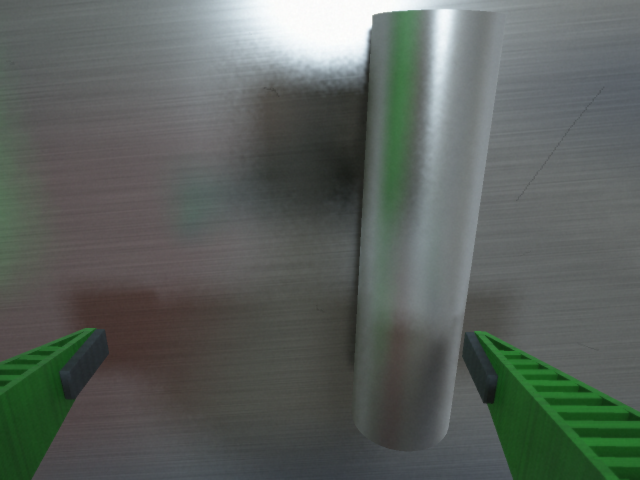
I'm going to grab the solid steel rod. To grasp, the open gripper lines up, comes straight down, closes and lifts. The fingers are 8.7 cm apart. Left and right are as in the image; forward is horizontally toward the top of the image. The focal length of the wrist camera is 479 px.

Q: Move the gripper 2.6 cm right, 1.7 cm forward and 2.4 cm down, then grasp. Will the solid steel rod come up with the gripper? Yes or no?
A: Yes
